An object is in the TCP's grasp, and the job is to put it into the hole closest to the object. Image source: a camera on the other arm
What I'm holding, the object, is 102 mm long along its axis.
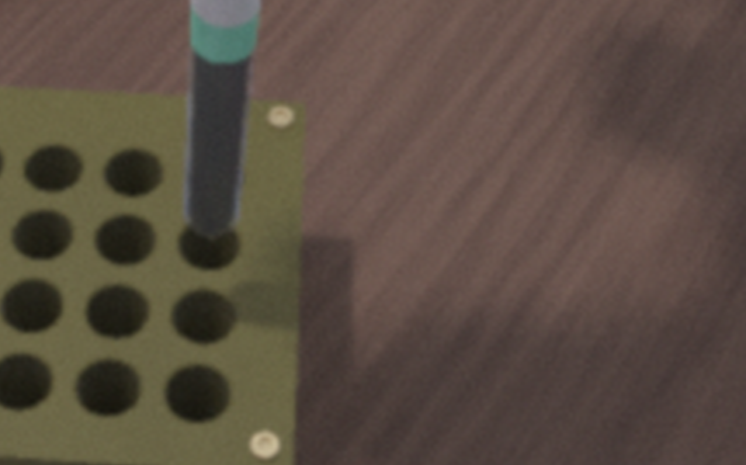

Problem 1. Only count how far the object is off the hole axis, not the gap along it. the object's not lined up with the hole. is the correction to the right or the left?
to the left
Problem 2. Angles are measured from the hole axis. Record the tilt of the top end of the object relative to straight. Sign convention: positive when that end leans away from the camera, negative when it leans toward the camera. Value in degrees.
-2°
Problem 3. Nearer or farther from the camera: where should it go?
nearer
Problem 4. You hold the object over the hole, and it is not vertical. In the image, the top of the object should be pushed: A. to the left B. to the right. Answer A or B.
A
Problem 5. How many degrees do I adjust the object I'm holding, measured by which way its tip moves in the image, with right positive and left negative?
2°
